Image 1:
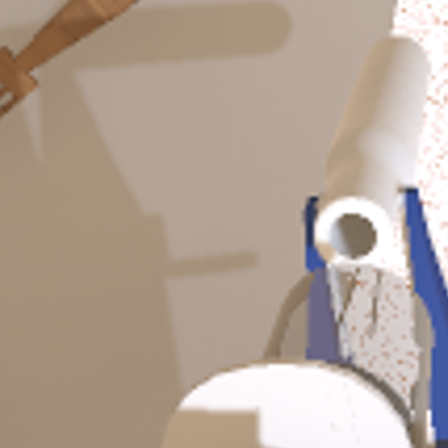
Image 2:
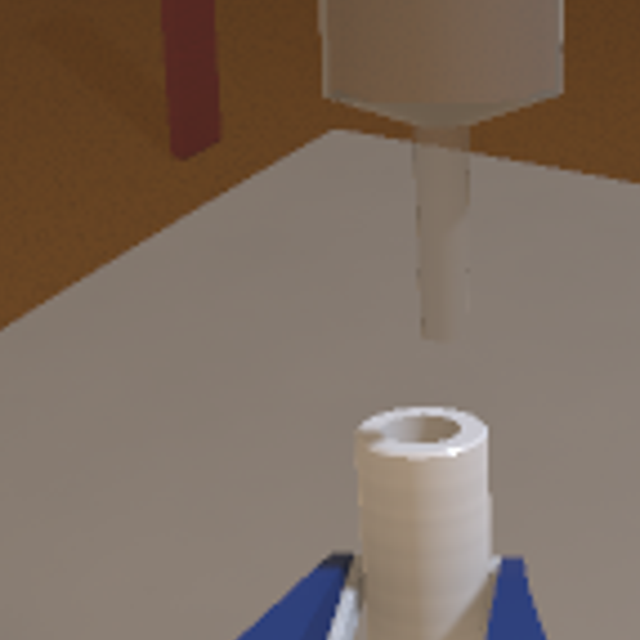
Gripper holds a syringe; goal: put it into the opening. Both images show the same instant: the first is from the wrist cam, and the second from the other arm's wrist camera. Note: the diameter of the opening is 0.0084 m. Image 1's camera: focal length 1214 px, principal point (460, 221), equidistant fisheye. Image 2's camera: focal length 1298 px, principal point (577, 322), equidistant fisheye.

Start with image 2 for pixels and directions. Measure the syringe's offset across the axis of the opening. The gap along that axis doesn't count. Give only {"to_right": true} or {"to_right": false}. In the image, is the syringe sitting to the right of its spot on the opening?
{"to_right": true}
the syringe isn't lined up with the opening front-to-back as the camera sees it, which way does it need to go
back, away from the camera
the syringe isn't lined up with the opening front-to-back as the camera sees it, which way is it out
forward, toward the camera
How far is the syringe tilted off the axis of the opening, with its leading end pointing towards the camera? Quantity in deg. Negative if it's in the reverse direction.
+1.7
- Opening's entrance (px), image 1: (352, 236)
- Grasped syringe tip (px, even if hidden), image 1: (367, 276)
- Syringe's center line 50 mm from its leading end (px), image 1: (336, 418)
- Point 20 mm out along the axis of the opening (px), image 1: (340, 281)
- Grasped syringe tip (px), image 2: (443, 336)
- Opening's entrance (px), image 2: (421, 429)
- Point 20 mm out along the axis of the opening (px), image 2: (415, 241)
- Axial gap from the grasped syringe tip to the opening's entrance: 11.1 mm
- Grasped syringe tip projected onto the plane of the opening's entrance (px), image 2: (446, 440)
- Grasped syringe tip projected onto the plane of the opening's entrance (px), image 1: (372, 251)
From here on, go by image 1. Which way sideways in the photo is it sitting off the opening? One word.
right
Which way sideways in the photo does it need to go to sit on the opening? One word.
left
